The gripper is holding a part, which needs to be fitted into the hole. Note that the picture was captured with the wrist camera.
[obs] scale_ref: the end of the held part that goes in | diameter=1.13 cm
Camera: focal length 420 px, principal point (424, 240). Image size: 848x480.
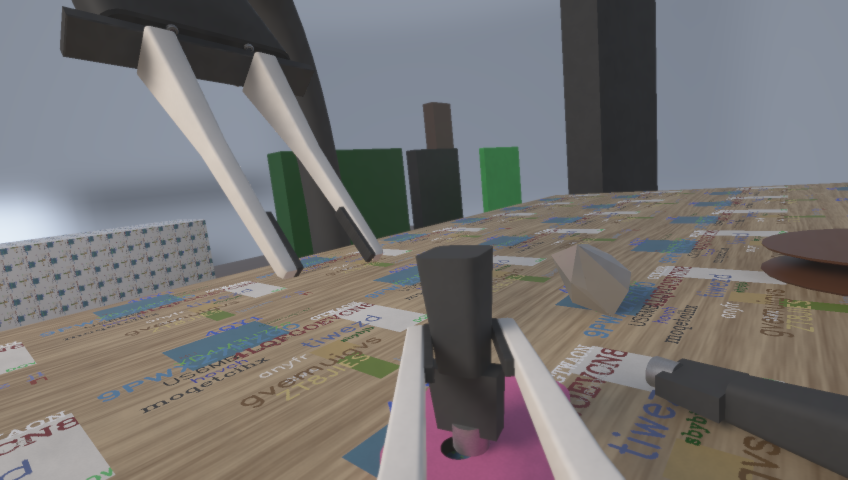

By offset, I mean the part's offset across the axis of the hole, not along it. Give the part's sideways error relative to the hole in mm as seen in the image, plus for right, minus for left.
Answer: +3.9 mm
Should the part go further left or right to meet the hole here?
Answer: left
